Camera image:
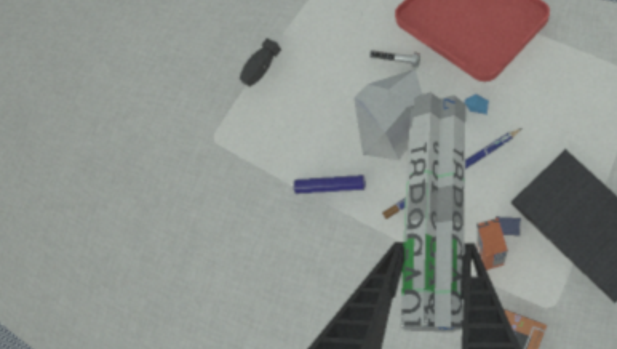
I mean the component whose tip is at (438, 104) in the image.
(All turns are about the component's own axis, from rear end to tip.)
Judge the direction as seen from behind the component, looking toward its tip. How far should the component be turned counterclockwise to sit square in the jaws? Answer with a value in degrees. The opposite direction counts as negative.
-30
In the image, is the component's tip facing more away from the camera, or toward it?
Away
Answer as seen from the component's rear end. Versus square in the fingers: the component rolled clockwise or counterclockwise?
Counterclockwise
